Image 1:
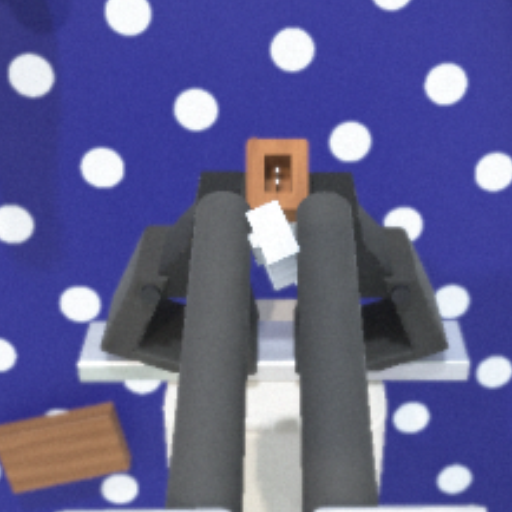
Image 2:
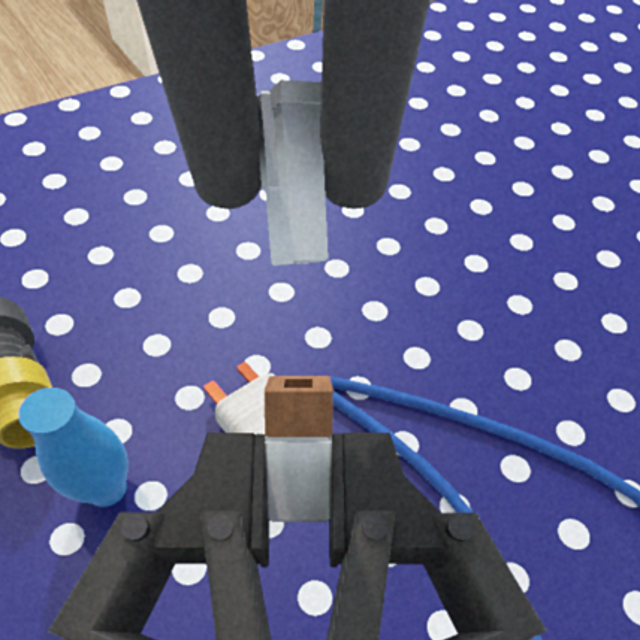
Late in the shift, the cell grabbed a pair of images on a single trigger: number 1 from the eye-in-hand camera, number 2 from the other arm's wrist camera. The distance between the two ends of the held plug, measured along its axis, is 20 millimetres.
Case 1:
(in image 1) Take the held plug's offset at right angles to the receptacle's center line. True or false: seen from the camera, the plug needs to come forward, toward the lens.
False
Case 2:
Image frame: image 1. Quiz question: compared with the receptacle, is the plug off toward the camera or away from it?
Toward it
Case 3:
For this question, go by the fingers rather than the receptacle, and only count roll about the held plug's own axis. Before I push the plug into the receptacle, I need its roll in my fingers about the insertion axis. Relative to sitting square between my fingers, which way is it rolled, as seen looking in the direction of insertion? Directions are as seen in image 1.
Counterclockwise
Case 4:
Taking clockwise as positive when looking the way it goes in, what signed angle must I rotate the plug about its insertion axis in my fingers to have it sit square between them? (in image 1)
23°
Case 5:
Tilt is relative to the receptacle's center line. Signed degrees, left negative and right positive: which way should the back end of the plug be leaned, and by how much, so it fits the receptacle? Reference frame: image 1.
+4°
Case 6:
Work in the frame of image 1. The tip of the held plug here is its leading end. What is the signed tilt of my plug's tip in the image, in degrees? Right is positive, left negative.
4°
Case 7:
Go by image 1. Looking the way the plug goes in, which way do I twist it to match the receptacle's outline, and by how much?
Clockwise, 23°
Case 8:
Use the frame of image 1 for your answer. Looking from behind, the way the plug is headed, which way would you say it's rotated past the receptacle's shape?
Counterclockwise.
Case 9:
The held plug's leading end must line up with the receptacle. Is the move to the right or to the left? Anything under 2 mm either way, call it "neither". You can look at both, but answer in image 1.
neither
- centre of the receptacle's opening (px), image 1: (277, 173)
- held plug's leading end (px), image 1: (279, 266)
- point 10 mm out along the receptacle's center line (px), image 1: (277, 154)
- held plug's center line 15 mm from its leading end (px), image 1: (274, 240)
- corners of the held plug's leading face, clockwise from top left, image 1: (258, 252), (283, 241), (301, 280), (275, 291)
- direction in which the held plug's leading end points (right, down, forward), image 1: [0.01, 0.32, 0.95]
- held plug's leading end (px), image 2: (298, 263)
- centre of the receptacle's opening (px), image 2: (298, 383)
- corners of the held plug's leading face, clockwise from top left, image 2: (271, 265), (292, 263), (328, 260), (304, 263)
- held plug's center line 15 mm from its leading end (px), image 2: (290, 137)
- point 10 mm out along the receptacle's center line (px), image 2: (298, 332)
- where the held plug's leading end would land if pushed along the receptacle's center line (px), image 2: (299, 419)
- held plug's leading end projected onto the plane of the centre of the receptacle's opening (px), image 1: (279, 297)
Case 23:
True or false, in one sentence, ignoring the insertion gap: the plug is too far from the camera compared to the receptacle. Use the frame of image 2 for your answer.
False, it is not too far from the camera.
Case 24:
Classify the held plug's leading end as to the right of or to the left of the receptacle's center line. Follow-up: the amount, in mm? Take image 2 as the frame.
right, 0.1 mm
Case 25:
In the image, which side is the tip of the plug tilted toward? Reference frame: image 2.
Right
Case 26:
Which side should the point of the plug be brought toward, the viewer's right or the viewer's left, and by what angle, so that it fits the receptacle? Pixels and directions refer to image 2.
The viewer's left, 4°
